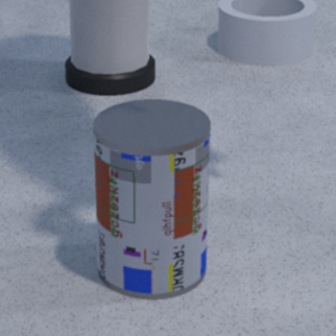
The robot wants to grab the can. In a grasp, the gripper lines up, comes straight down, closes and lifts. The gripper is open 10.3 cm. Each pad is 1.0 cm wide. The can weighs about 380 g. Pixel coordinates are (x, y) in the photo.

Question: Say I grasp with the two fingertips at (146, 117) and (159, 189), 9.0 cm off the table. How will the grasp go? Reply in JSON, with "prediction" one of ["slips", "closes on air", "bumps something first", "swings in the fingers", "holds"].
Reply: {"prediction": "holds"}
